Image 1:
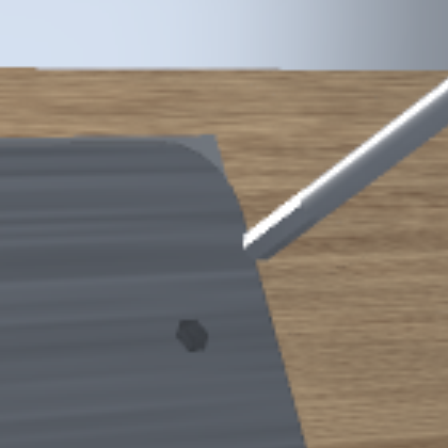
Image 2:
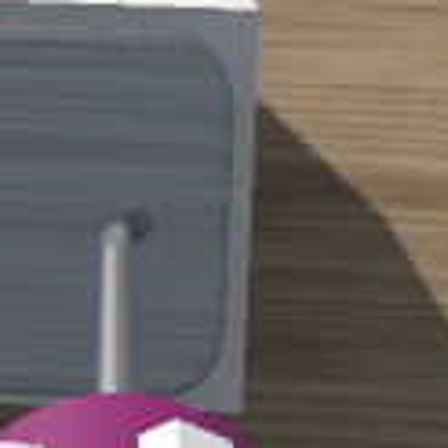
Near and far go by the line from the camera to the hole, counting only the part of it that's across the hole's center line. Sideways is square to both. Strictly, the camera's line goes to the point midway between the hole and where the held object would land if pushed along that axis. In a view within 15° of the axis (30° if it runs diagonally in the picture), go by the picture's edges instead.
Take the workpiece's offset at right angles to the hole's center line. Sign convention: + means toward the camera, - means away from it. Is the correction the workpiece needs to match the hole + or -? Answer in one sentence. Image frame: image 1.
The correction is -.
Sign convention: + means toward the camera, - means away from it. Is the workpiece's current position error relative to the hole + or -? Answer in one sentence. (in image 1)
The error is +.
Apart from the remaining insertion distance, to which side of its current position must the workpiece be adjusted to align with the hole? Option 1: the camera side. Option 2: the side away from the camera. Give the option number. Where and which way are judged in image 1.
2
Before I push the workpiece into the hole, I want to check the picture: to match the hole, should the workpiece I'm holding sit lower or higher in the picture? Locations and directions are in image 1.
lower
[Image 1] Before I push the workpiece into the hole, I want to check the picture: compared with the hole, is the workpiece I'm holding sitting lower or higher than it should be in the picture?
higher
